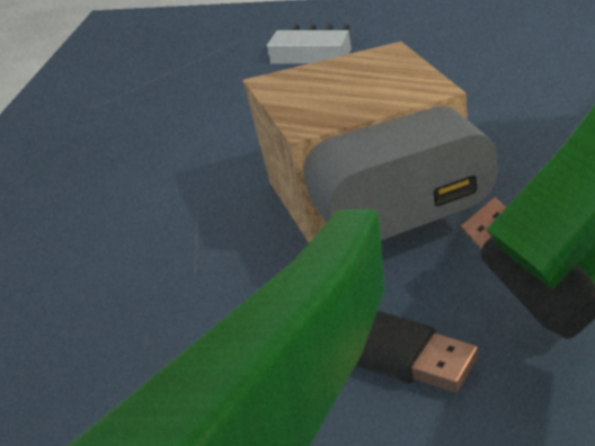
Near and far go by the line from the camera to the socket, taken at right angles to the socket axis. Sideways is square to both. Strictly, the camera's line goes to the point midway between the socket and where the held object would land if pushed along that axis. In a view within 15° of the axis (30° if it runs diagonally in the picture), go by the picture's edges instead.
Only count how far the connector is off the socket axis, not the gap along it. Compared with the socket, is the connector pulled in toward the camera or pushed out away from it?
Pulled in
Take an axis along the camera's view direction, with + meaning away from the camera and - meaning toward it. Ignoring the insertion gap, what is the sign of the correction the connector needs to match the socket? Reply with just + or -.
+
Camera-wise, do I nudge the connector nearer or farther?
farther
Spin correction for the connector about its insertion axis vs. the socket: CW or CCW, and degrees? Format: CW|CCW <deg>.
CW 26
